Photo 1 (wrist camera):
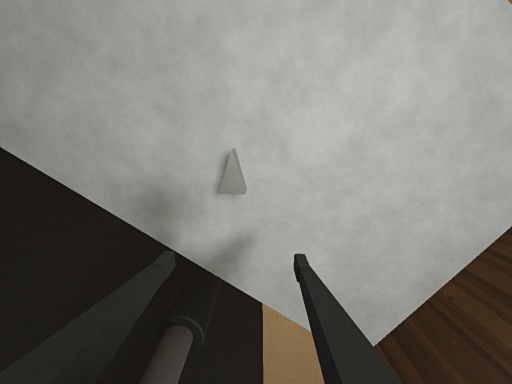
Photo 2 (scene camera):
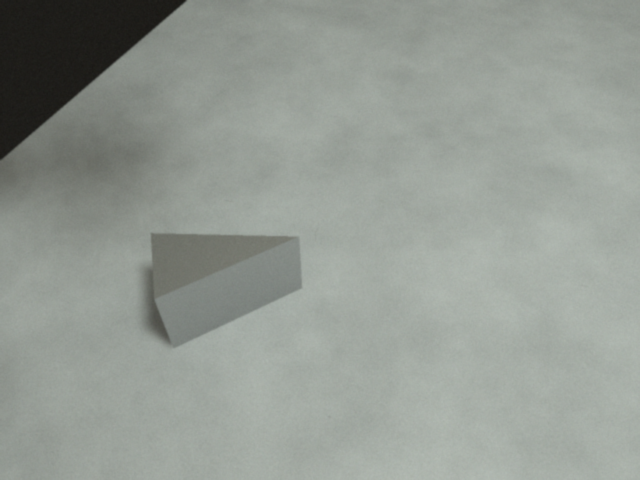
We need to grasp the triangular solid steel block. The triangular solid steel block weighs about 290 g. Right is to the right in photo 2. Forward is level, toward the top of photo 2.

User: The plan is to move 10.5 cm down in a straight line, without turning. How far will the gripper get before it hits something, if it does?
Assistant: All the way
